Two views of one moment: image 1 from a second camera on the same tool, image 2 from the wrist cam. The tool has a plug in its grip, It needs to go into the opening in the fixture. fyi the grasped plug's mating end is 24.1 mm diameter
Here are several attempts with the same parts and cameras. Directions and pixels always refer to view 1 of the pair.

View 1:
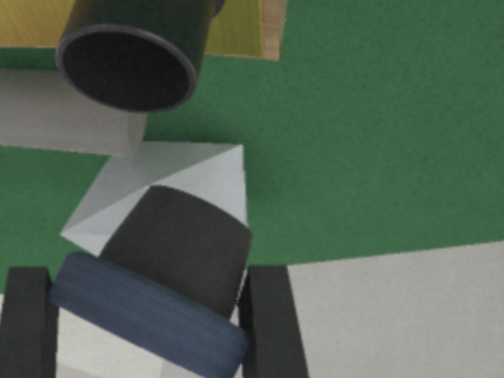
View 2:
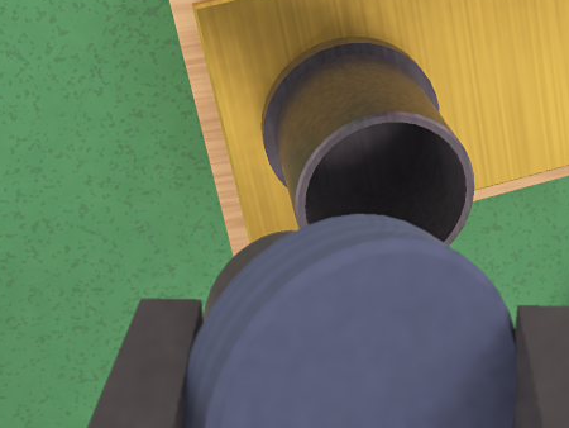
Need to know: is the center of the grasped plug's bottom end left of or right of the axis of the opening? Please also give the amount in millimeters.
Right, 18.9 mm
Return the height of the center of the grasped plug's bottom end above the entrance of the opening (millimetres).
25.0 mm

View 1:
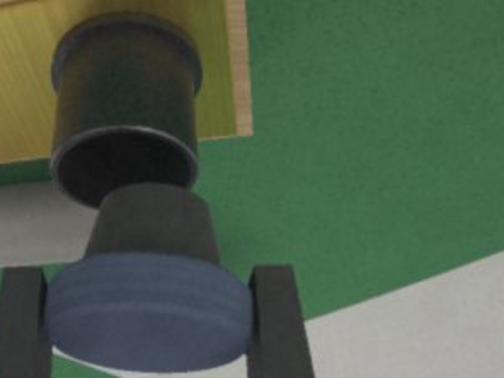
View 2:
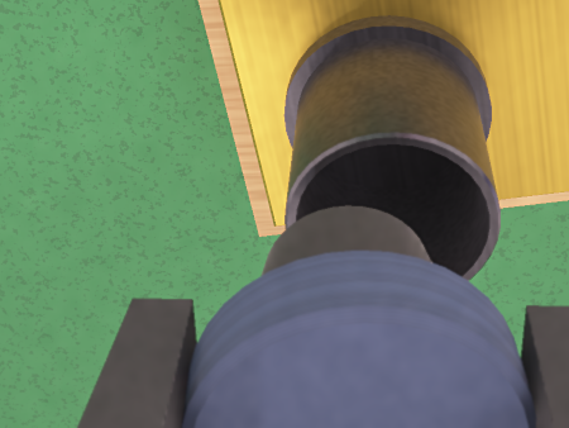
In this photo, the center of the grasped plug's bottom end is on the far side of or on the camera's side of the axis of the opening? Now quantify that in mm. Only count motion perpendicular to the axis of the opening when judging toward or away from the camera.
Camera's side, 0.4 mm
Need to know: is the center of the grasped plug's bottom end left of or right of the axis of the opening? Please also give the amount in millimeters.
Right, 5.6 mm
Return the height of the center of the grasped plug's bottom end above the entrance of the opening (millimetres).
8.5 mm

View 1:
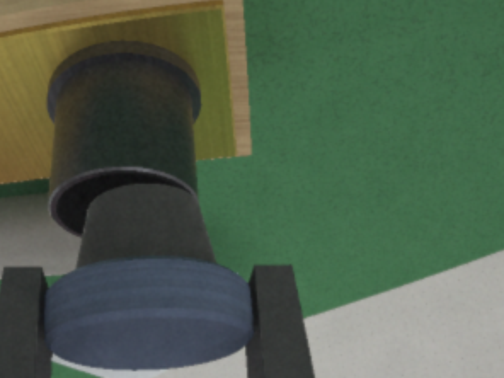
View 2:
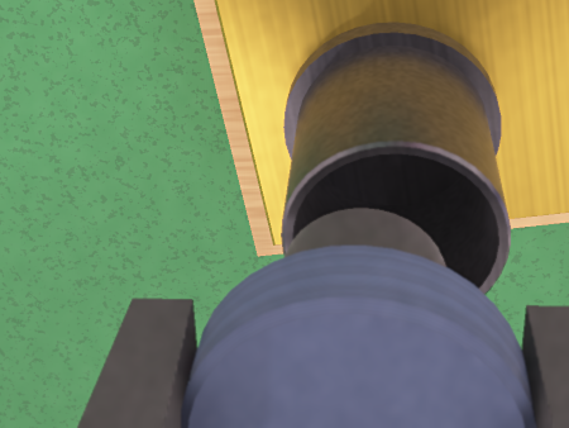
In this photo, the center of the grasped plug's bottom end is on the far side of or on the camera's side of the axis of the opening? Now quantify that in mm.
Camera's side, 3.7 mm
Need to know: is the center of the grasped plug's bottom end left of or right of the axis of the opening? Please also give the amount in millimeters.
Right, 3.6 mm
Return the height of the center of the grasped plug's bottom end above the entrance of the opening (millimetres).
2.3 mm

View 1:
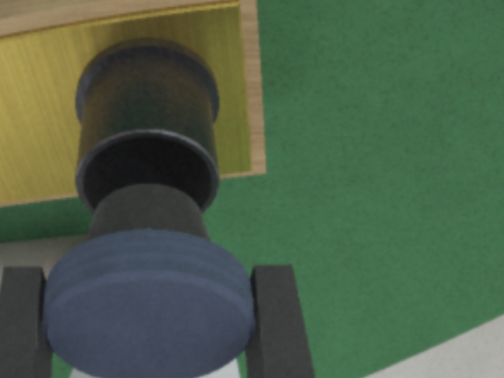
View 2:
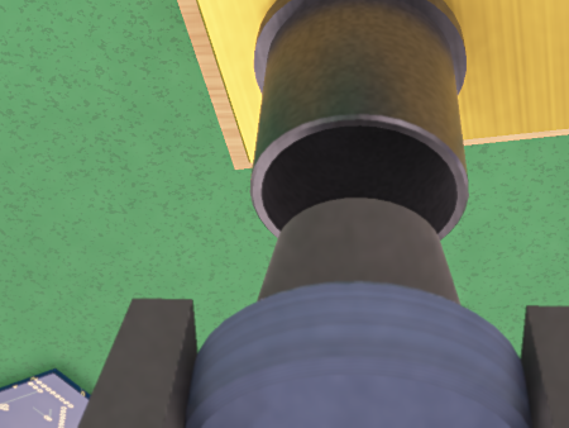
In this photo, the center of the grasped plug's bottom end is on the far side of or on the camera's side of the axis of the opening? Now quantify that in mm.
Far side, 0.2 mm
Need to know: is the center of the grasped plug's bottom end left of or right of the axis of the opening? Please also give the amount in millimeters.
0.0 mm
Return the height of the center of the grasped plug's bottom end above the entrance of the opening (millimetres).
9.0 mm
